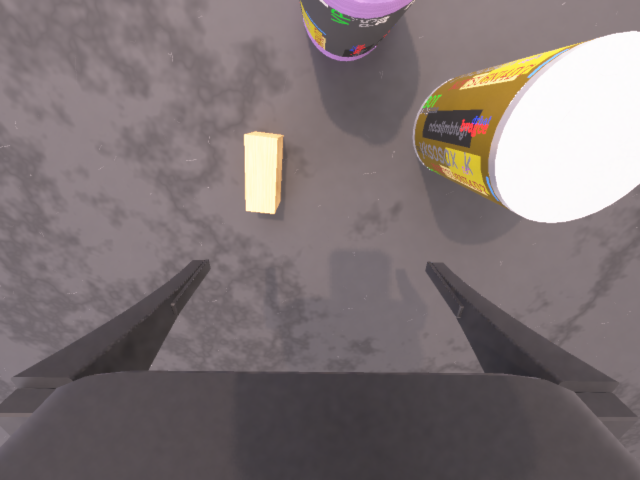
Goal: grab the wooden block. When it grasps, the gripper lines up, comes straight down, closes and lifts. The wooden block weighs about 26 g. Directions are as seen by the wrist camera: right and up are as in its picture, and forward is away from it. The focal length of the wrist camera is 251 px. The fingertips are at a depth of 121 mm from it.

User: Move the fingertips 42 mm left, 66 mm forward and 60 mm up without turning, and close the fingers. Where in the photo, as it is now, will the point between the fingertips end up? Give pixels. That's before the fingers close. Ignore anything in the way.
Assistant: (263, 175)

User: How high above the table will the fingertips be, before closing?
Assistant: 35 mm

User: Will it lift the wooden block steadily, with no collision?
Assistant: No

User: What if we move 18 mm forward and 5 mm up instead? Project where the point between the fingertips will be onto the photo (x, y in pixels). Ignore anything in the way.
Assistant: (318, 252)

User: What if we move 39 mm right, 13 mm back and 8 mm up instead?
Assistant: (408, 250)

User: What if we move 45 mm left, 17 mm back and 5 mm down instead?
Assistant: (209, 280)

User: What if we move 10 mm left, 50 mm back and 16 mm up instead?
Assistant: (283, 225)

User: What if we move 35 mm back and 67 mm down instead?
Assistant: (317, 471)

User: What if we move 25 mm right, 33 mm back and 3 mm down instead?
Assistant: (388, 282)

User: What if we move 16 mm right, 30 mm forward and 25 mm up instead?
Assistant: (345, 219)

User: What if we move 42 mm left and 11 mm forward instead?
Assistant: (239, 262)
